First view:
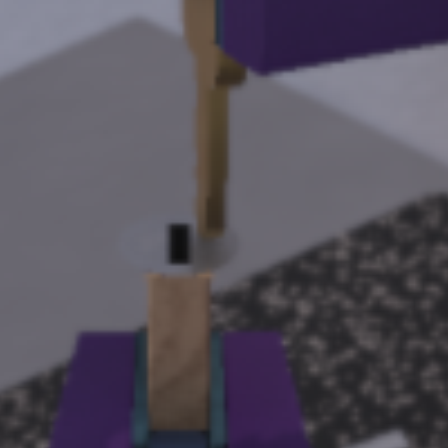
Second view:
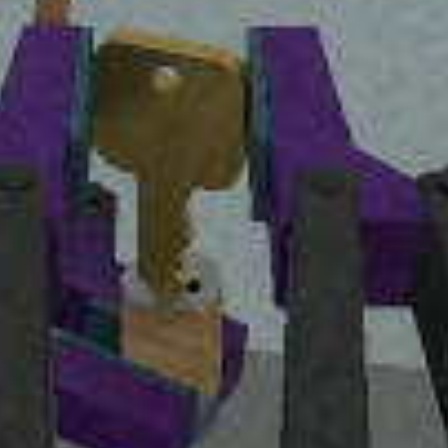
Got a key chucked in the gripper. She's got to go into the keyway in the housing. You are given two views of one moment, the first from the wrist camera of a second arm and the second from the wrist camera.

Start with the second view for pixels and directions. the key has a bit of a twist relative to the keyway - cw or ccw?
ccw
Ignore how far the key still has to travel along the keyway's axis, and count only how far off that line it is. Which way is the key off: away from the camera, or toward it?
toward
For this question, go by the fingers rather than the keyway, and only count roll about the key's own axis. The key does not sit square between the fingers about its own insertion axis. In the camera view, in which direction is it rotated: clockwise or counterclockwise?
Clockwise
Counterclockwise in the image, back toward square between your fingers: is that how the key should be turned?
Yes
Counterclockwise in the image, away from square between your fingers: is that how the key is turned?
No
